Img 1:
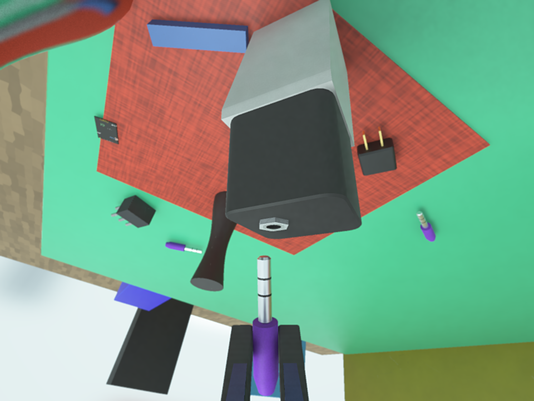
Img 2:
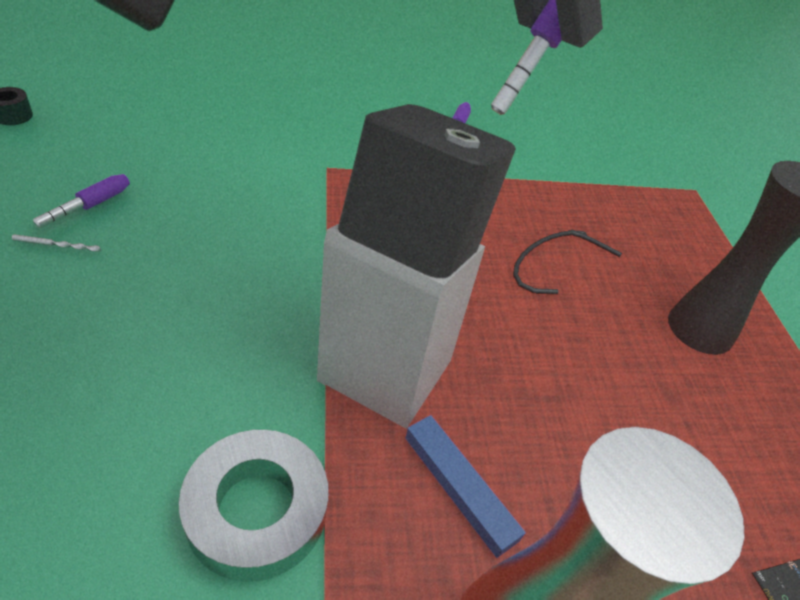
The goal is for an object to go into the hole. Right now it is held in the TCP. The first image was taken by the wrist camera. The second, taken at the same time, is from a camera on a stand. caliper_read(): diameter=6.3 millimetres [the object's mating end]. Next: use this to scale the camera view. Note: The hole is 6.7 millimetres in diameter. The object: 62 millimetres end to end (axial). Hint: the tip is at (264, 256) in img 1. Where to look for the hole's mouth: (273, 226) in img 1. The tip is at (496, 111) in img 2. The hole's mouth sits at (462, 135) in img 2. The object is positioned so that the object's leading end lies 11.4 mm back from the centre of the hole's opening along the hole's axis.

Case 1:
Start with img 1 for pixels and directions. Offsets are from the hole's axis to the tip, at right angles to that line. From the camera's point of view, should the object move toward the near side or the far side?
Toward the near side.
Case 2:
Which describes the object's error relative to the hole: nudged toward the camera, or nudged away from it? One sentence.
It's nudged away from the camera.
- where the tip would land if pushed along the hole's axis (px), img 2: (486, 140)
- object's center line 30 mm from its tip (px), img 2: (543, 38)
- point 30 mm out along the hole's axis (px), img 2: (490, 53)
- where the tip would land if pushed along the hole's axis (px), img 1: (264, 232)
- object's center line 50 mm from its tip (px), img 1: (266, 364)
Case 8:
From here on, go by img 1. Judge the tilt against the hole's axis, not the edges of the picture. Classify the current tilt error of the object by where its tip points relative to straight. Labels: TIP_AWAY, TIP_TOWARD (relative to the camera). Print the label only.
TIP_TOWARD
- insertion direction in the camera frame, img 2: [-0.27, 0.83, 0.49]
